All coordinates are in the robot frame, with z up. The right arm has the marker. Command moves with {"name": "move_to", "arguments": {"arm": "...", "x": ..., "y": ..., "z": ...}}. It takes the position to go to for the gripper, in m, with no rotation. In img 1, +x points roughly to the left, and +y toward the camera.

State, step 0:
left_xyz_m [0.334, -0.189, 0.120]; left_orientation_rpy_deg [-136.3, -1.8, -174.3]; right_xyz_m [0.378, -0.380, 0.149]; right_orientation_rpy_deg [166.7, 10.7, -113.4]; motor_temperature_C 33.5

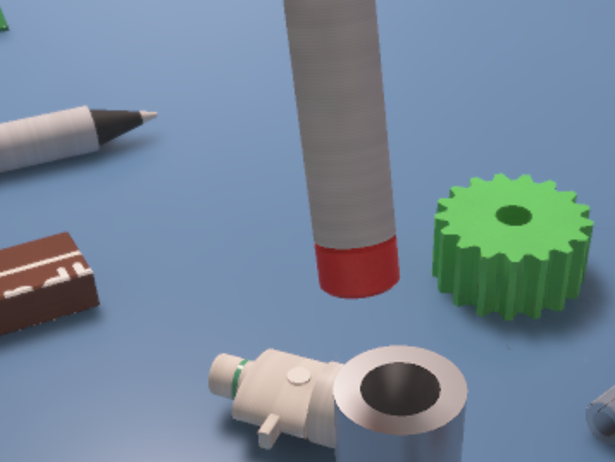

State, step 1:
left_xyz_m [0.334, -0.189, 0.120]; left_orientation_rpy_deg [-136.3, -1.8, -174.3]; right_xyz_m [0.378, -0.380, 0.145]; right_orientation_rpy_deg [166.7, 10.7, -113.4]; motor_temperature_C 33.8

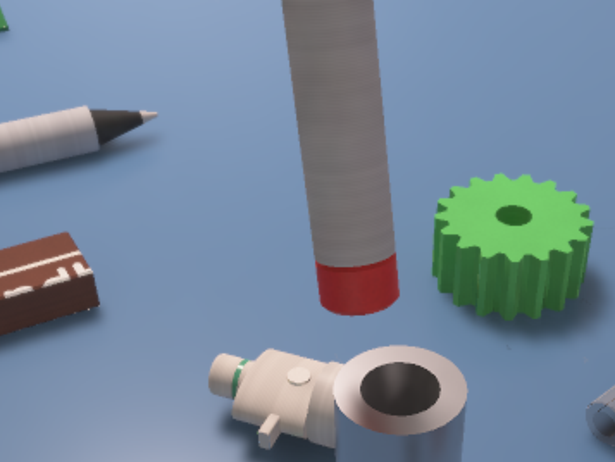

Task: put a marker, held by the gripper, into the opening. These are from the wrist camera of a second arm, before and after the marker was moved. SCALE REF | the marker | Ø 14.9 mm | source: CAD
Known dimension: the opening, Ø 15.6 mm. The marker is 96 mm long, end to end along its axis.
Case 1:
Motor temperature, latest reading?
33.8 C
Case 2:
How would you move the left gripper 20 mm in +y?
{"name": "move_to", "arguments": {"arm": "left", "x": 0.334, "y": -0.169, "z": 0.120}}
